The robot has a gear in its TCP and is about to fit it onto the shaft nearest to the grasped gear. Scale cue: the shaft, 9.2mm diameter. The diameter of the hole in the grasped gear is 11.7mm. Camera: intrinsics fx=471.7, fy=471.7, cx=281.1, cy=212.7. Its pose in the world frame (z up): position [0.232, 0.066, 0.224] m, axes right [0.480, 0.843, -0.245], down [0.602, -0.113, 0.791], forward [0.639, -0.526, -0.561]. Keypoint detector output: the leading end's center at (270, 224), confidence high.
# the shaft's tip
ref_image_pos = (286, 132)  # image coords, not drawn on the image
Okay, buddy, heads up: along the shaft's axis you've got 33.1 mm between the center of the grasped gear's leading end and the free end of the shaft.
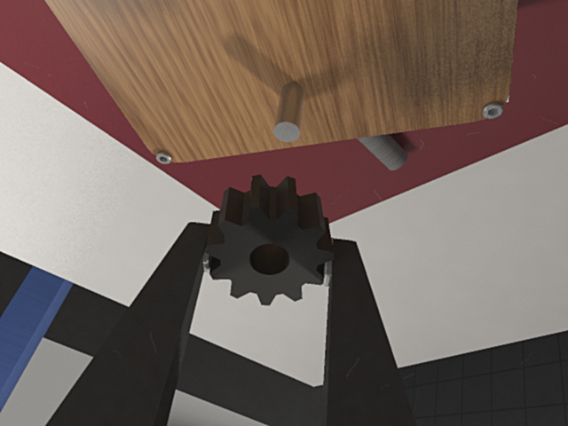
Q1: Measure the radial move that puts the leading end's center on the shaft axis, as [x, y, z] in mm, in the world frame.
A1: [-7.1, 6.0, -0.6]

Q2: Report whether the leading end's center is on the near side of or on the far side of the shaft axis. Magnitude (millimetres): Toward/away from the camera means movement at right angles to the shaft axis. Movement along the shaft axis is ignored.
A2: 9 mm to the far side

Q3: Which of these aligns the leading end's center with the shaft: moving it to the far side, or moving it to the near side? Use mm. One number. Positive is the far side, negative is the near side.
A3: -9

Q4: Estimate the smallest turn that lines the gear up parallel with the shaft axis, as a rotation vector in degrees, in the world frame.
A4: [15, 12, -2]

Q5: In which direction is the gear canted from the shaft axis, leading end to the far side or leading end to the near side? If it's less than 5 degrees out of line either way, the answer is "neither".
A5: Far side

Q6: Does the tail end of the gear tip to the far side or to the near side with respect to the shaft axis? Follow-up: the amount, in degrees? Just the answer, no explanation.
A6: 19 degrees to the near side

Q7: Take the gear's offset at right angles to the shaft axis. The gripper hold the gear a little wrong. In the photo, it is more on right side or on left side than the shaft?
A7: Left side

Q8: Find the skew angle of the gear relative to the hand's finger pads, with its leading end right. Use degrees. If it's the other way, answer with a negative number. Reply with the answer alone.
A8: -6

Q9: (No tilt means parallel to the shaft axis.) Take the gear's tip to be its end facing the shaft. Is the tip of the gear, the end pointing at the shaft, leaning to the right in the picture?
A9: No

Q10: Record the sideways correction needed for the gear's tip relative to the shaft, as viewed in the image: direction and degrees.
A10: Right, 5°

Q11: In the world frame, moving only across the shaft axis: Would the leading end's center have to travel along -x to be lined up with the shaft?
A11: Yes

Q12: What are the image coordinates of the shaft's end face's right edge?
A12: (299, 134)

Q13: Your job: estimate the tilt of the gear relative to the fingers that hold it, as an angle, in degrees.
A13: 16

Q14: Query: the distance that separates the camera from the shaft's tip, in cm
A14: 16.5 cm

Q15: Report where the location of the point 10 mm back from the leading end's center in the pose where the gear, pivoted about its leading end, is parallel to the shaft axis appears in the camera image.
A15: (265, 250)

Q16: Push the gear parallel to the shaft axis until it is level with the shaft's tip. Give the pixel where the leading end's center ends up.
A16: (281, 150)
